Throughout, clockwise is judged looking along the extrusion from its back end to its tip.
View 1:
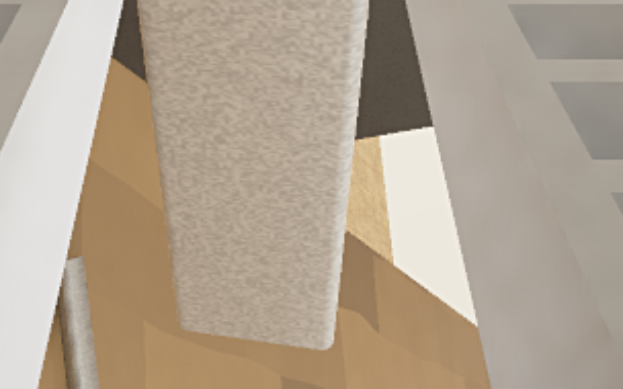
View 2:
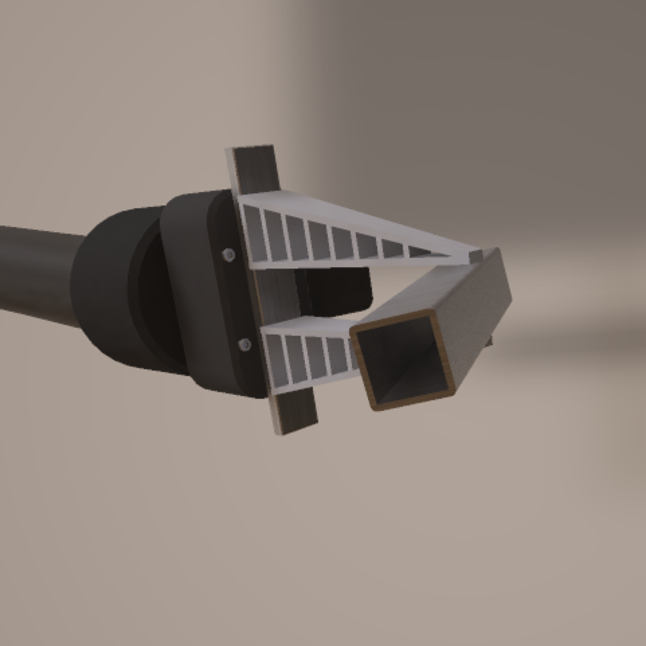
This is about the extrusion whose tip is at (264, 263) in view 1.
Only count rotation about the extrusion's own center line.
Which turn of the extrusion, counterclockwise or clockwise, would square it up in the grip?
counterclockwise

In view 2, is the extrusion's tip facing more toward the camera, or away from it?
toward
